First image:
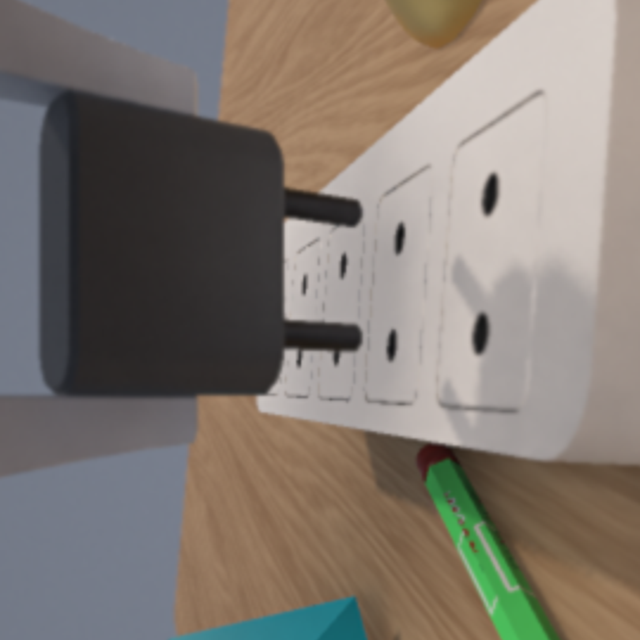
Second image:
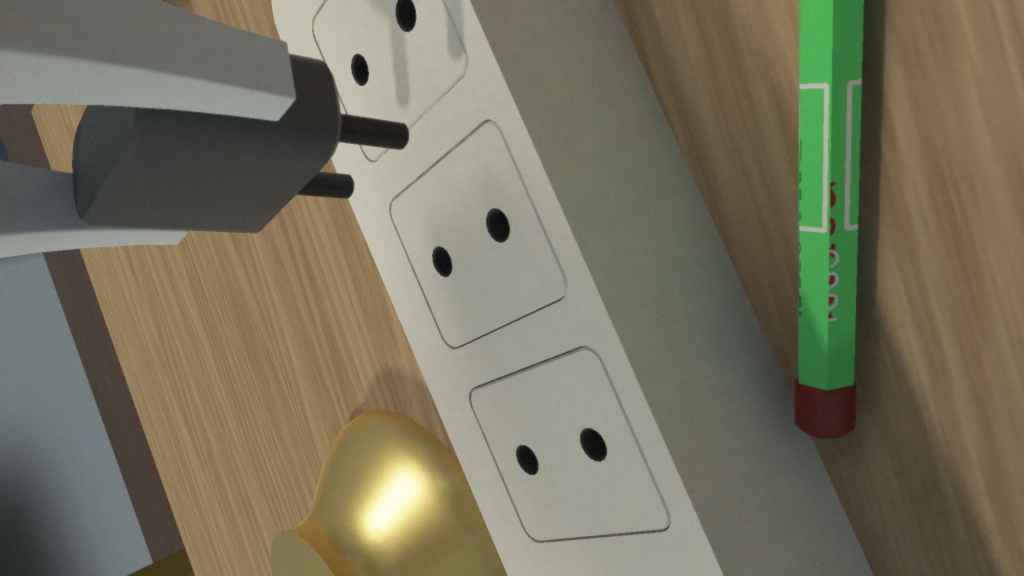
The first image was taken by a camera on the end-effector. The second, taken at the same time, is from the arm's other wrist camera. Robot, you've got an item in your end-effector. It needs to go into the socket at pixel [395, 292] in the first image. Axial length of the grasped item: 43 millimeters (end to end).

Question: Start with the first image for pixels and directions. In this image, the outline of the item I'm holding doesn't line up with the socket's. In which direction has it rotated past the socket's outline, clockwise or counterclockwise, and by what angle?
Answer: Counterclockwise, 2°.
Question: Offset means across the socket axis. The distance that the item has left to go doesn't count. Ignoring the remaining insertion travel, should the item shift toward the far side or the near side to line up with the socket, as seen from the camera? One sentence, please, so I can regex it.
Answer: It should shift toward the far side.
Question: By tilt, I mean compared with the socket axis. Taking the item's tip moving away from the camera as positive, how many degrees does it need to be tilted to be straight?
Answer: -16°
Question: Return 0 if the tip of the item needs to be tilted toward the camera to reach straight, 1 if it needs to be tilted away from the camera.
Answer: 0
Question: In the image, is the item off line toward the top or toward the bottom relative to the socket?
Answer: Toward the top
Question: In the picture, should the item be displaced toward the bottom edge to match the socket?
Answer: Yes
